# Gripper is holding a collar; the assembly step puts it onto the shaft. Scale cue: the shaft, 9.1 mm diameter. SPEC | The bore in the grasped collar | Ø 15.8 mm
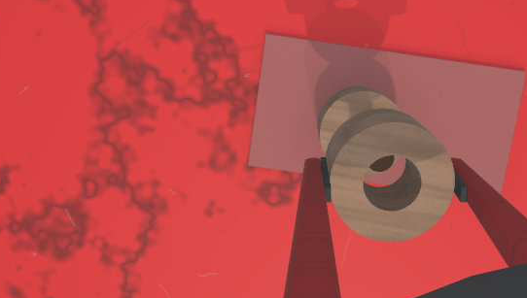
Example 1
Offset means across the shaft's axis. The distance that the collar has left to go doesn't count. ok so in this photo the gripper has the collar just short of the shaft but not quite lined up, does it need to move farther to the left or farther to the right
farther to the right
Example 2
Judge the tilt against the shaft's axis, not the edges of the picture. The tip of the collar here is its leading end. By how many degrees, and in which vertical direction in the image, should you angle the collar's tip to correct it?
3° down
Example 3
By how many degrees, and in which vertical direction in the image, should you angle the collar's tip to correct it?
3° down
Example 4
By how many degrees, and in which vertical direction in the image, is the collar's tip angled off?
3° up
